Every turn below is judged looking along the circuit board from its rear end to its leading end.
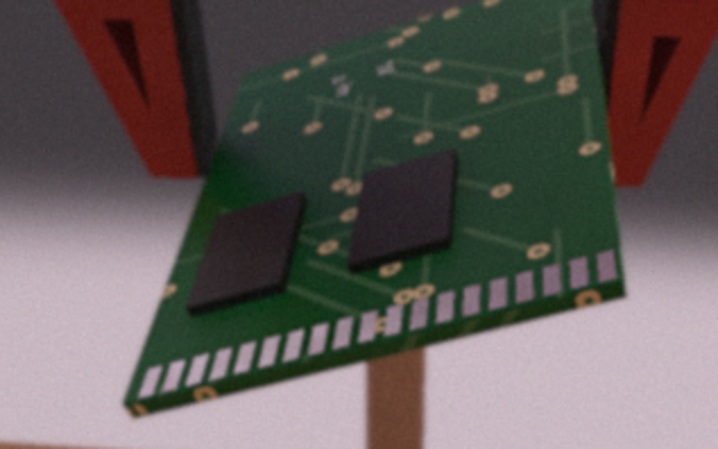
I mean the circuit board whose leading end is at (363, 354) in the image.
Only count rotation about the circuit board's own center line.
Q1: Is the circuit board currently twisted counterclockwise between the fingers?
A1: no
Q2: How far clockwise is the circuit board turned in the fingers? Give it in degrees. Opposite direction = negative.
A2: 20
